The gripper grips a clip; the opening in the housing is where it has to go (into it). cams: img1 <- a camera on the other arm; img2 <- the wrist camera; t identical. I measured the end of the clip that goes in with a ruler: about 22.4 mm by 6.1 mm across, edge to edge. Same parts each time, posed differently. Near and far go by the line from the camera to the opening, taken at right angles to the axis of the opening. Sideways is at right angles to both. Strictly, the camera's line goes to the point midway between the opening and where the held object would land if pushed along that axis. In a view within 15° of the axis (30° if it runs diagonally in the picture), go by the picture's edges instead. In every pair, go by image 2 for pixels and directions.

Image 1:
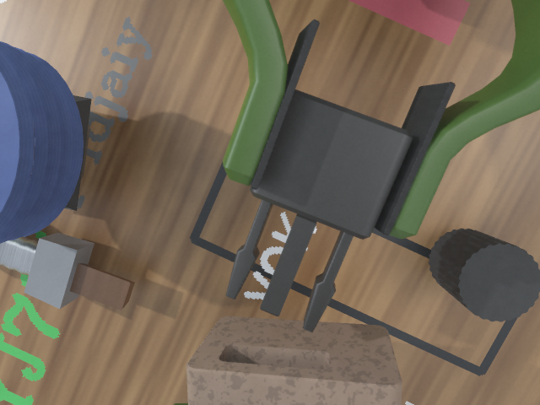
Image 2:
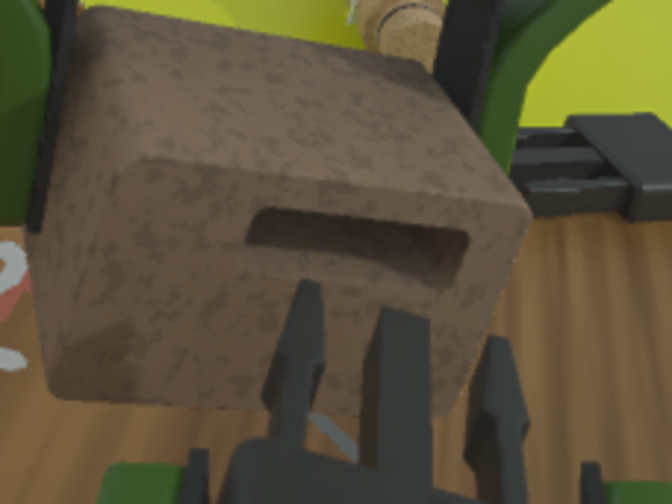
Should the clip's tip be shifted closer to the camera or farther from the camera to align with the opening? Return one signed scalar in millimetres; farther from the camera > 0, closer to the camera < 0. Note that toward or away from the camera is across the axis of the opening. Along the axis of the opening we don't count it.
-1.9

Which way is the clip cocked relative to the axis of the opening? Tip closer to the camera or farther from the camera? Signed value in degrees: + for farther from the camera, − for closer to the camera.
14

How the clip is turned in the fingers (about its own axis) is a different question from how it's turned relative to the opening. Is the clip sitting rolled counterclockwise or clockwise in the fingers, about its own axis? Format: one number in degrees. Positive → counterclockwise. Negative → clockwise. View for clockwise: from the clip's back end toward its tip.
-17

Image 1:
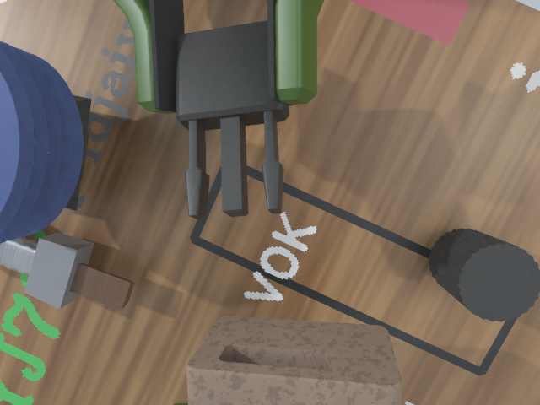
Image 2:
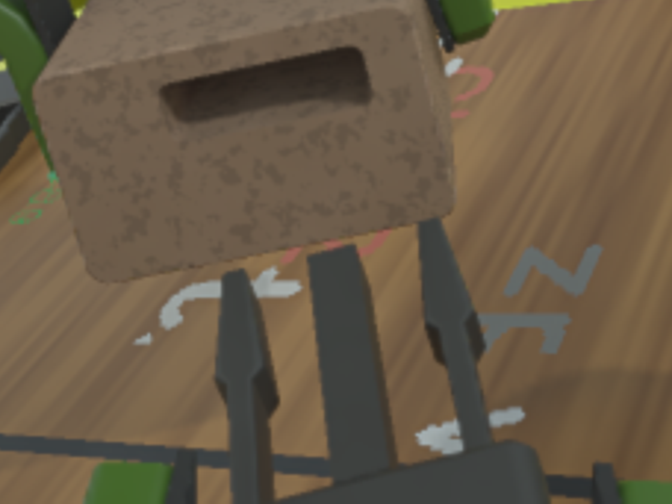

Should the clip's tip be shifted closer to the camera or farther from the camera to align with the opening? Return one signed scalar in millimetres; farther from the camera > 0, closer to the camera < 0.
-0.5

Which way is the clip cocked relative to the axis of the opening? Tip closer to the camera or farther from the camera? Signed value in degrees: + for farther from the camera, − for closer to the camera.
-15

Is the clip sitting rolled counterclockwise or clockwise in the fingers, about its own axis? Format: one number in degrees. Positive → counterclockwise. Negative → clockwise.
13

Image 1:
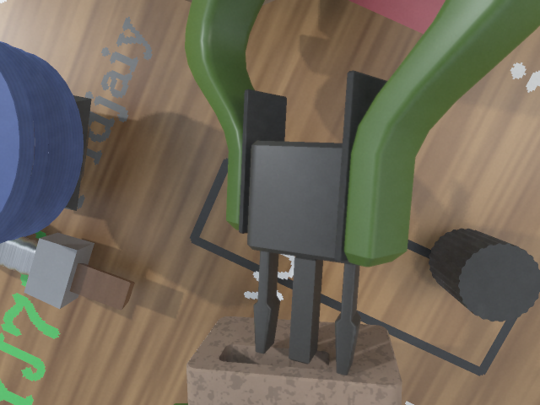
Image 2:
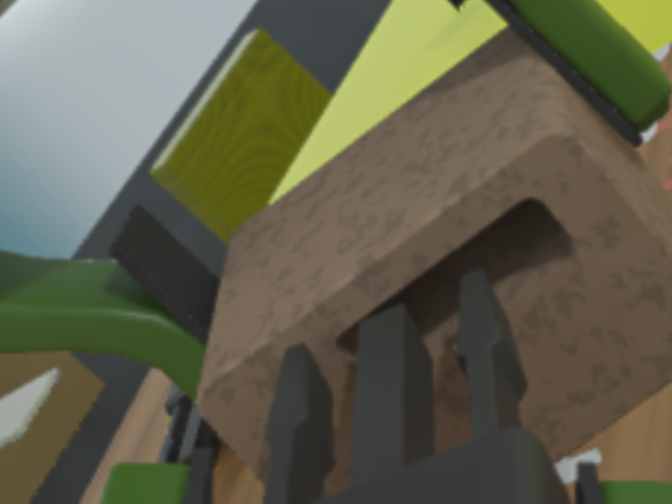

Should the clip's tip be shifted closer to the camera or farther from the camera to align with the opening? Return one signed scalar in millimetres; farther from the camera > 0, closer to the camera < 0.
-3.0

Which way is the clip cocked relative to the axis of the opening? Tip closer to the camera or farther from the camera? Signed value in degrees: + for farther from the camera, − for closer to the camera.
-3

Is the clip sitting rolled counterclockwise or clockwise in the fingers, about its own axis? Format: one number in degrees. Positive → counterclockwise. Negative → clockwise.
26

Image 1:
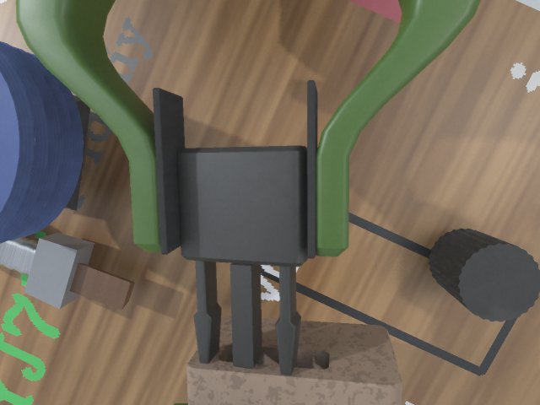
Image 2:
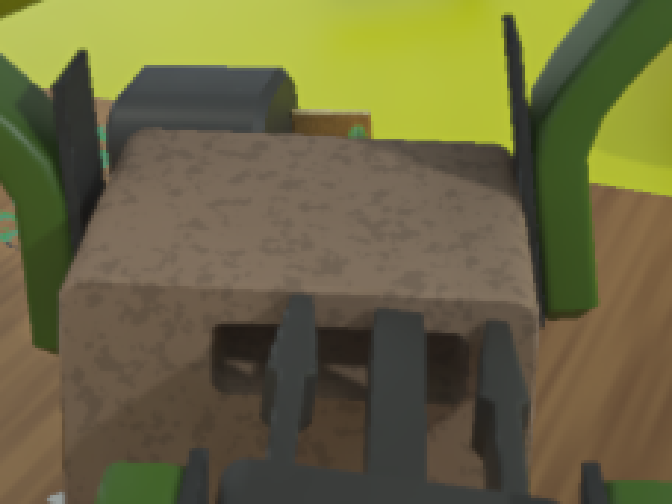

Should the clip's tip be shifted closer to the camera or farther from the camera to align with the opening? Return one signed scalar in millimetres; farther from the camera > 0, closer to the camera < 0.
3.3

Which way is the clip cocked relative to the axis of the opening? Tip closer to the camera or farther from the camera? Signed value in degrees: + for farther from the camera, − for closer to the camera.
0

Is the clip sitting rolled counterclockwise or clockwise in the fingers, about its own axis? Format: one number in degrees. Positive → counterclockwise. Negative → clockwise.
-7

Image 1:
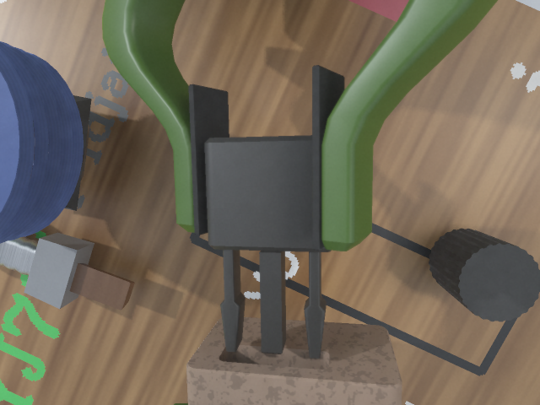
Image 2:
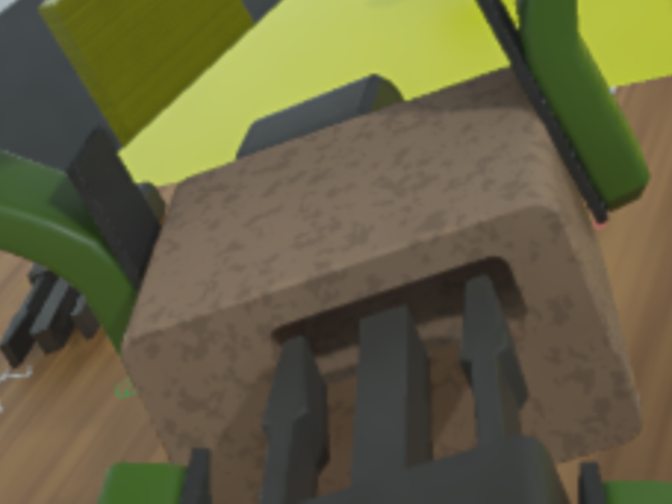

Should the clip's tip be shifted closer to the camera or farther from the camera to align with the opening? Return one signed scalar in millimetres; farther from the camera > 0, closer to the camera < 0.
0.3

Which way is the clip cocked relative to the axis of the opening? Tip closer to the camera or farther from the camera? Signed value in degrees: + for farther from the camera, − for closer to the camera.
0

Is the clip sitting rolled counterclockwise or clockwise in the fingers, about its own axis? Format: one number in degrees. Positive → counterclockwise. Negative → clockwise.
22

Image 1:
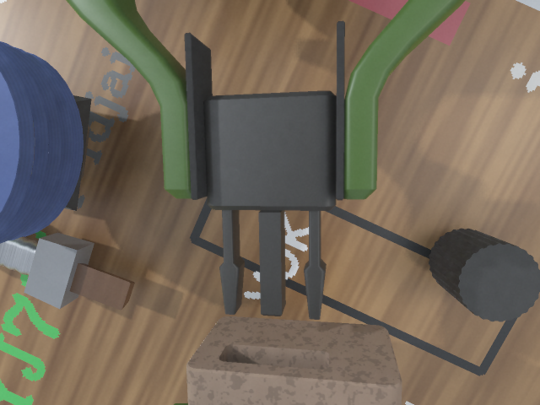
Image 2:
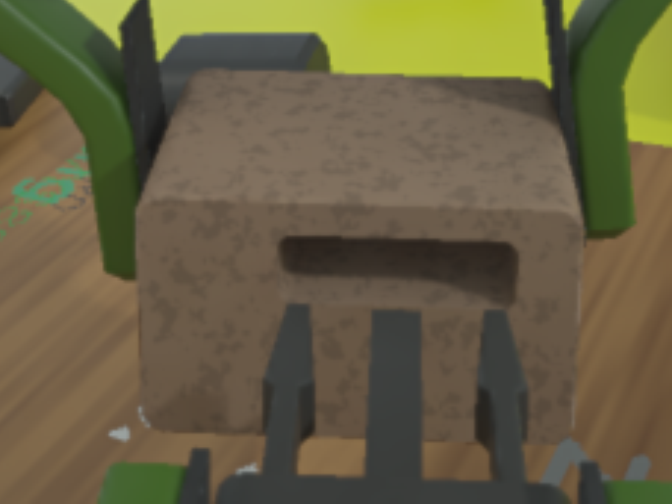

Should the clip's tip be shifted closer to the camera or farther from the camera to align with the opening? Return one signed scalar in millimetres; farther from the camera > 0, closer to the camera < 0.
0.0

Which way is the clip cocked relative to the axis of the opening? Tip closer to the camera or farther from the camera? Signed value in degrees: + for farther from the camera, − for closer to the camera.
0

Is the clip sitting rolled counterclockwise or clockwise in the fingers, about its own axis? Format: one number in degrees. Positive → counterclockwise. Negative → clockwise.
0
